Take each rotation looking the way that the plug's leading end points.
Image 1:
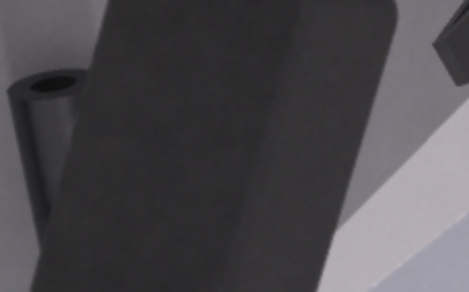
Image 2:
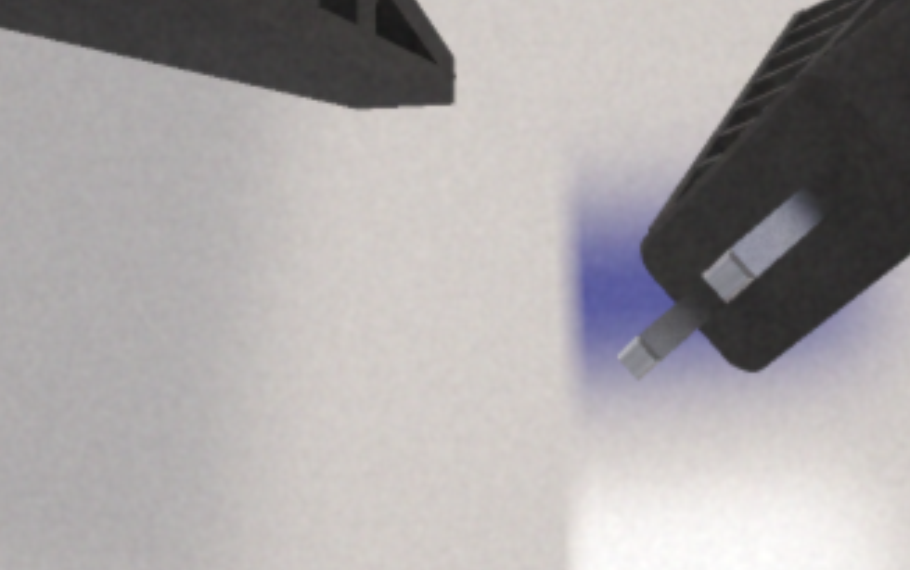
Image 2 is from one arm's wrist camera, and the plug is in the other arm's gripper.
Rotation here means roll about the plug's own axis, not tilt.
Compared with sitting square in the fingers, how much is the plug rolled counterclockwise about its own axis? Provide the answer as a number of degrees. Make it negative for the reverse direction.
-17
